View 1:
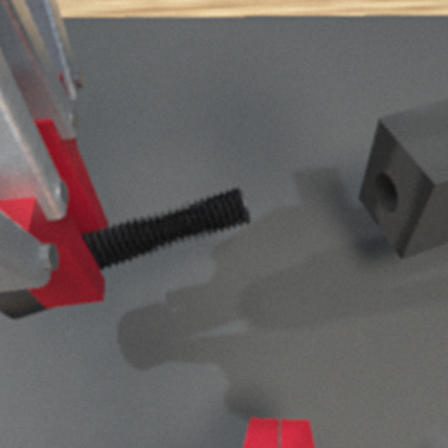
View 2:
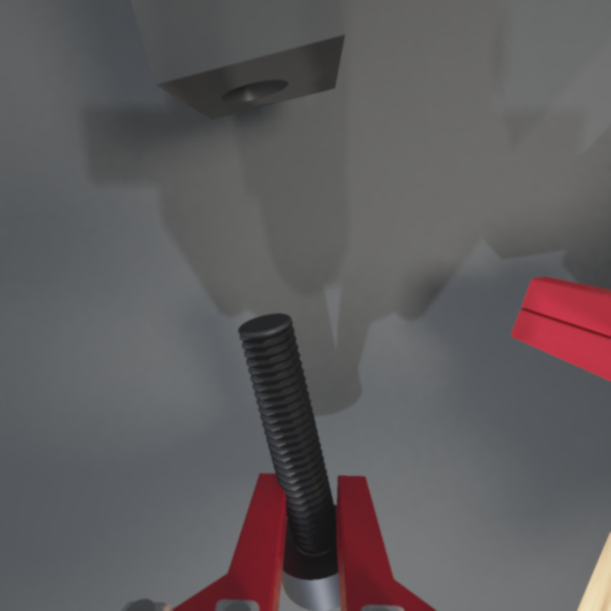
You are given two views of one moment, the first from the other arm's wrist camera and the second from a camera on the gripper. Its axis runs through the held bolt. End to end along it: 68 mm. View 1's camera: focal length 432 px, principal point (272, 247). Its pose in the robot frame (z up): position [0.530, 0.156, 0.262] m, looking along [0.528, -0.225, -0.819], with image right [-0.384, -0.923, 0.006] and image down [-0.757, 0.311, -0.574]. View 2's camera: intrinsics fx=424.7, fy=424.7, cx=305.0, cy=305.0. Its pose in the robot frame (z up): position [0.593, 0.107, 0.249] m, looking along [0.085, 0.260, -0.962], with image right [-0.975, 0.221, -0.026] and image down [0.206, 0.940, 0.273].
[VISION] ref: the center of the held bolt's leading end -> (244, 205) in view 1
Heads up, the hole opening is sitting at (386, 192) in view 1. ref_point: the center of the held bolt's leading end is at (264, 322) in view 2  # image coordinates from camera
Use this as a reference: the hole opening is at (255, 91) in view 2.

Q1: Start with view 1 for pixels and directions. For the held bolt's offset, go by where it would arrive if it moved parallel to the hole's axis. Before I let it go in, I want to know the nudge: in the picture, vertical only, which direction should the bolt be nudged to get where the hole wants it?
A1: Down
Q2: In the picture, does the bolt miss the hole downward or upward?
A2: It misses upward in the picture.
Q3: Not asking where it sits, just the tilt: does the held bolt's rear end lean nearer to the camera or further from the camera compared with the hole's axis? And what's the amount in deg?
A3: Further, 2 degrees
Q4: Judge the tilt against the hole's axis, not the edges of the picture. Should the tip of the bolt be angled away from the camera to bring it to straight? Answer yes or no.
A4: yes
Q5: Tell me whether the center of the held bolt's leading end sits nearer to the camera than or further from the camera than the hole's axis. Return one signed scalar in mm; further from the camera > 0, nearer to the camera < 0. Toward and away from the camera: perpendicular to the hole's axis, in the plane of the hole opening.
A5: 2.3
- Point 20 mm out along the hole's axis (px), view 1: (329, 211)
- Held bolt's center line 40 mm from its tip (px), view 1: (107, 247)
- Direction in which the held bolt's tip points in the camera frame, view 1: [0.93, -0.31, 0.20]
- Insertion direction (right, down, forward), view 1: [0.92, -0.31, 0.23]
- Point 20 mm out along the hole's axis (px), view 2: (279, 197)
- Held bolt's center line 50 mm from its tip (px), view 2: (311, 512)
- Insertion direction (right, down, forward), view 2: [-0.22, -0.94, -0.26]
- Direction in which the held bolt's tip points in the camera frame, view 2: [-0.20, -0.94, -0.28]
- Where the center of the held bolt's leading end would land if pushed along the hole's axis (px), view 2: (205, 99)
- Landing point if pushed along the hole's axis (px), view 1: (374, 165)
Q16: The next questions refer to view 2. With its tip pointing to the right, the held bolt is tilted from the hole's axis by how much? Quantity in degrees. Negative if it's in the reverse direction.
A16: 1
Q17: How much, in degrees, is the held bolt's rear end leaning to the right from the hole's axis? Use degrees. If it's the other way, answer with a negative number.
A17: -1
